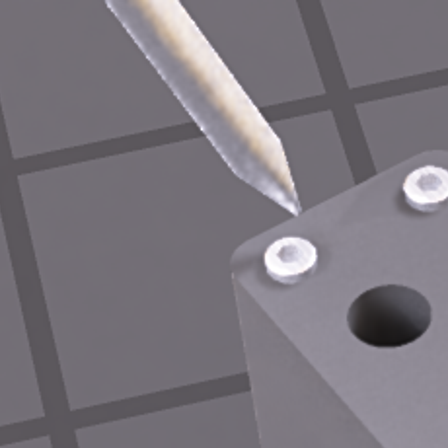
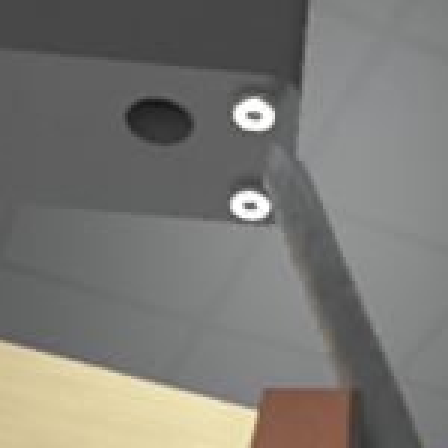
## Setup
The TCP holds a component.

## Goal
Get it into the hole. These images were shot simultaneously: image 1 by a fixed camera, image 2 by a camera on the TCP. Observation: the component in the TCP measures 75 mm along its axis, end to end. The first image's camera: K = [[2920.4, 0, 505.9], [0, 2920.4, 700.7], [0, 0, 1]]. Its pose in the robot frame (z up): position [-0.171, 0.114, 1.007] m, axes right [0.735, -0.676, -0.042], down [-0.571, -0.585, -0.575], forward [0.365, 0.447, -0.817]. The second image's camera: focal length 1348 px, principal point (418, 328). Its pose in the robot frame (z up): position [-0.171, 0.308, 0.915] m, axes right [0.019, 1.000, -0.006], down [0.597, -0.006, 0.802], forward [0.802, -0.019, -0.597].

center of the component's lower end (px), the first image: (297, 212)
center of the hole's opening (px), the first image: (389, 316)
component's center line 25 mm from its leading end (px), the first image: (169, 38)
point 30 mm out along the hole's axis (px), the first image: (364, 90)
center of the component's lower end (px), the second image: (273, 145)
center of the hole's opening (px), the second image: (159, 121)
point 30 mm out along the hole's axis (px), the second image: (127, 312)
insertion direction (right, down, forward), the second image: [0.01, -0.80, 0.60]
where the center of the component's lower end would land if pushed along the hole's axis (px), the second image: (275, 125)
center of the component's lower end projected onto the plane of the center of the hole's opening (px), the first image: (301, 237)
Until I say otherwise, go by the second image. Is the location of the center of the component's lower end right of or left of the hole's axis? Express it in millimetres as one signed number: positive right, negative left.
+14.2
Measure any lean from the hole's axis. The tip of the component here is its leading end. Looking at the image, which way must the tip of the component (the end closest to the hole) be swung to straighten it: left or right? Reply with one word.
right
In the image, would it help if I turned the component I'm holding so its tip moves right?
Yes
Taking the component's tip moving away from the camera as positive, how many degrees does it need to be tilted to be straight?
-20°
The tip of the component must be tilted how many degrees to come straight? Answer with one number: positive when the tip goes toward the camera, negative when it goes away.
+20°
